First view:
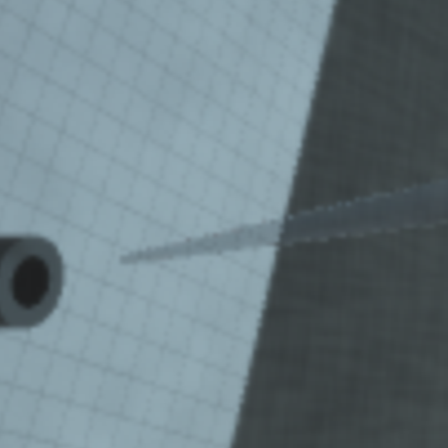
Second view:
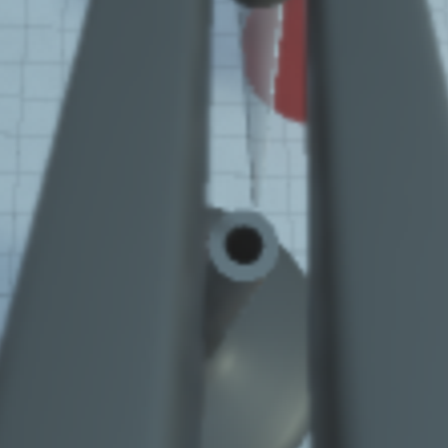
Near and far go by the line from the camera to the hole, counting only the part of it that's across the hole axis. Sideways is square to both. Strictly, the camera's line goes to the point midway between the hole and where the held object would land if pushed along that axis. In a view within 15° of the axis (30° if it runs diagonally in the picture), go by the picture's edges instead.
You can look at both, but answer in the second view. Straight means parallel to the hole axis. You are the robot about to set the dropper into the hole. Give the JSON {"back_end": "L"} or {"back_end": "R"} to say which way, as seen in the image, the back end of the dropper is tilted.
{"back_end": "L"}
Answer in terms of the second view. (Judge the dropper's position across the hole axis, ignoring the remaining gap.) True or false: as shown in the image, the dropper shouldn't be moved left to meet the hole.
True
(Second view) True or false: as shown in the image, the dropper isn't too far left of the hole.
False
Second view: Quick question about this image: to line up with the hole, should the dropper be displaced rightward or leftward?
It should be displaced rightward.
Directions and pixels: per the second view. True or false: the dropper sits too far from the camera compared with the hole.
True
